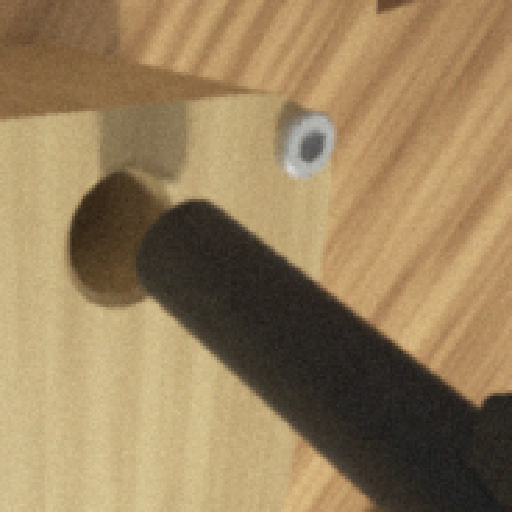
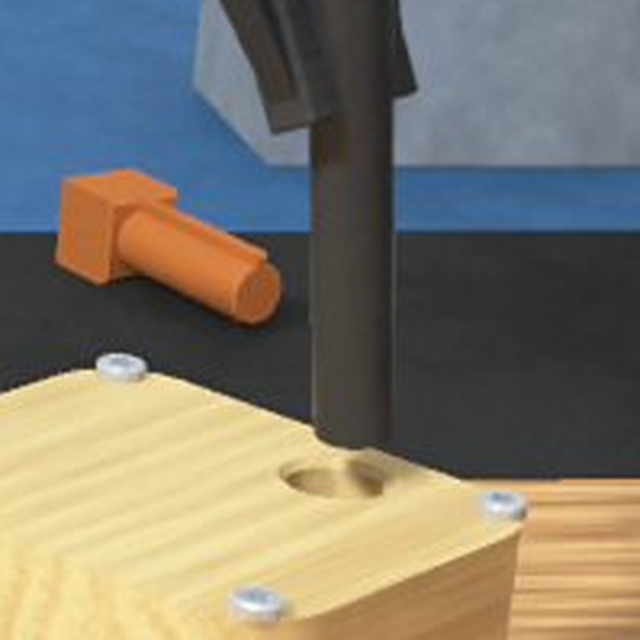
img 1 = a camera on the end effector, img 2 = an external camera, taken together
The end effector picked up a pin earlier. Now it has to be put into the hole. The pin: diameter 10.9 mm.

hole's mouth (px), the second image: [336, 478]
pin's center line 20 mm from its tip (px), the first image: [298, 349]
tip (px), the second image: [354, 429]
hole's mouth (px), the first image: [127, 236]
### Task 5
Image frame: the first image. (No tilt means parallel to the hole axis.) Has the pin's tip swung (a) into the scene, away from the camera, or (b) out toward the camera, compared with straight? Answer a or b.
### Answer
b
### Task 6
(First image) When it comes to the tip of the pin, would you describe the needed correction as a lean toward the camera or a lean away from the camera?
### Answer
Away
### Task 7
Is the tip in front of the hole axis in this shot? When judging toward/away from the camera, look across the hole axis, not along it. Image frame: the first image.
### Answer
no
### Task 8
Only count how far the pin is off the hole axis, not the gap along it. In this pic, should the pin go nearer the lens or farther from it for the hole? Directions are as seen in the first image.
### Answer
Nearer
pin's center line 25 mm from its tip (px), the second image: [352, 261]
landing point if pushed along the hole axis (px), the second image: [348, 482]
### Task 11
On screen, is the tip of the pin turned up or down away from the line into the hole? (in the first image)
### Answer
up
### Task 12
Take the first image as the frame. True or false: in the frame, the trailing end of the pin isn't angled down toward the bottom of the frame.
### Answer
False
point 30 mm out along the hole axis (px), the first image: [307, 320]
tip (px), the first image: [182, 250]
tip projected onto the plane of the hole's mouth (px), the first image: [143, 233]
